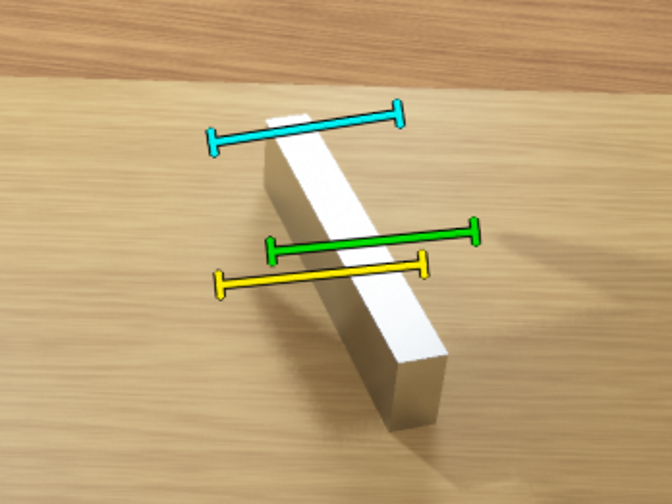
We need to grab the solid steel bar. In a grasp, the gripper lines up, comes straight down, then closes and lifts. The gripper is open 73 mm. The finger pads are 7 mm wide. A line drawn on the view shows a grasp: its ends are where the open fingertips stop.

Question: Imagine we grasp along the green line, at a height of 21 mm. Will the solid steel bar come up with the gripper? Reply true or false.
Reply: true
